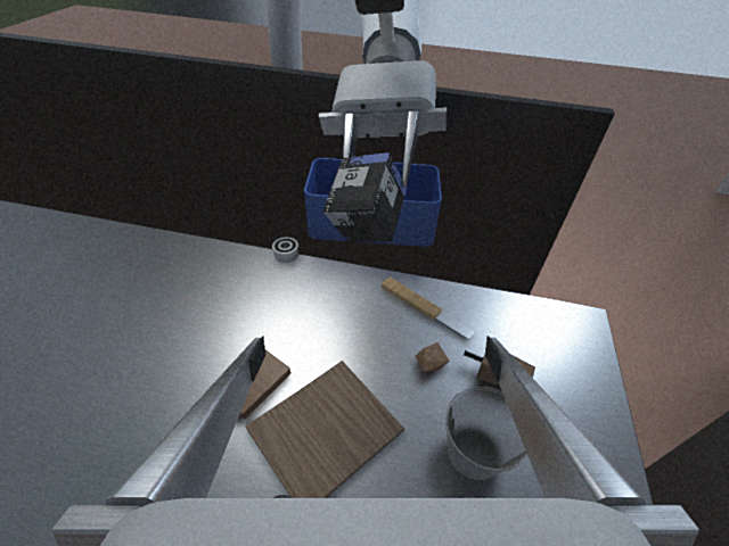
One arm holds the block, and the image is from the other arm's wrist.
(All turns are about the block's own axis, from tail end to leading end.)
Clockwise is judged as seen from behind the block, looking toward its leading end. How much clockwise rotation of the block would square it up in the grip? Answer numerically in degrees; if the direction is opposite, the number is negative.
-15
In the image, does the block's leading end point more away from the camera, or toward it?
toward
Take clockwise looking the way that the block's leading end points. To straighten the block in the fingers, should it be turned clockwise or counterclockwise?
counterclockwise
